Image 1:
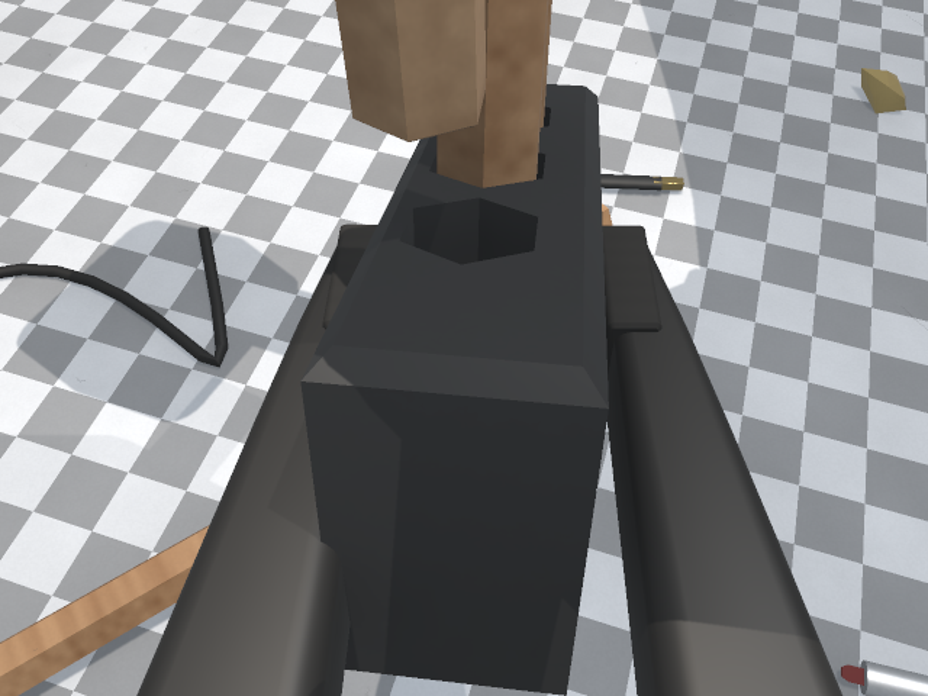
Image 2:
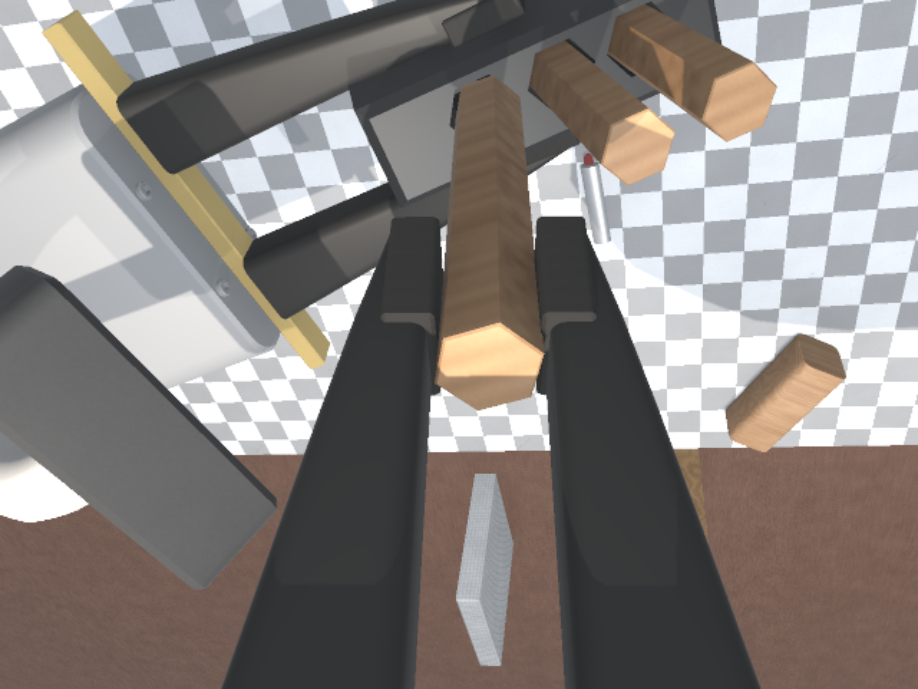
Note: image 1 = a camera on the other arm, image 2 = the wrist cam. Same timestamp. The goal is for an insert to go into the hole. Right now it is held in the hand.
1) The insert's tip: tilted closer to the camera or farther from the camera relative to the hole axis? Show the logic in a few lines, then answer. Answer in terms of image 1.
If it were straight, the insert would be seen about 72° from end-on
It's seen about 60° from end-on
Its rear end leans 72 - 60 = 12° closer to the camera, so its tip points farther from the camera
So: Farther
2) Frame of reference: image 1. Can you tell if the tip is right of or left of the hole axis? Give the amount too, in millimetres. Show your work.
Tip at (421, 105), hole at (471, 228)
Gap along the axis ≈ 13.4 mm
Pushed straight in, it lands at (423, 225)
Its miss has a component of 48.0 px left
Scale that way ≈ 9.08 px/mm
Offset = 48.0 / 9.08 = 5.3 mm
So: Left, 5.3 mm
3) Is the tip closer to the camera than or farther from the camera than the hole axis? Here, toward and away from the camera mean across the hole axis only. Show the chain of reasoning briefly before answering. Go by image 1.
Image 1: tip at (421, 105), hole at (471, 228)
Image 2: tip at (487, 107), hole at (482, 111)
Let g be the gap along the axis, d the offset away from image 1's camera, and s the offset to the right in image 1
s ≈ -5.3 mm
In image 1 it looks 12.3 mm out along the axis: 0.9 g + 0.44 d + 0.01 s = 12.3
In image 2 it looks 1.2 mm across the axis (right is positive): 1.0 d - 0.08 s = 1.2
Solving: g = 13.3 mm, d = 0.8 mm
So: Farther
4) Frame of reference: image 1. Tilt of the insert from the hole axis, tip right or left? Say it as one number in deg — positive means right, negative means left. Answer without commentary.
3
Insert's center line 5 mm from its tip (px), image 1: (417, 58)
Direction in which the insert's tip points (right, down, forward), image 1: [0.02, 0.69, 0.73]
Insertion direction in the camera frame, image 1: [-0.02, 0.83, 0.56]
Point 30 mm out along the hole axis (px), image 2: (514, 158)
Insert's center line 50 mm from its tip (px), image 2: (488, 224)
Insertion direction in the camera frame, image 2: [-0.20, -0.54, 0.82]
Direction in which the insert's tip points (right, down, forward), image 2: [0.01, -0.60, 0.80]
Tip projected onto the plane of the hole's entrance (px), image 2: (474, 89)
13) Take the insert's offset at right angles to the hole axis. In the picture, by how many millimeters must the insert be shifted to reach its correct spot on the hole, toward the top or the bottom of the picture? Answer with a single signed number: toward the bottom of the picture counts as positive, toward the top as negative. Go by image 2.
+5.0 mm
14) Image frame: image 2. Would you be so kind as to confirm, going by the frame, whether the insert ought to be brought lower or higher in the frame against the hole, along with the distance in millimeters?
Lower, 5.0 mm
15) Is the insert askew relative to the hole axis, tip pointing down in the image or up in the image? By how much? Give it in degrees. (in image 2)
Up, 4°
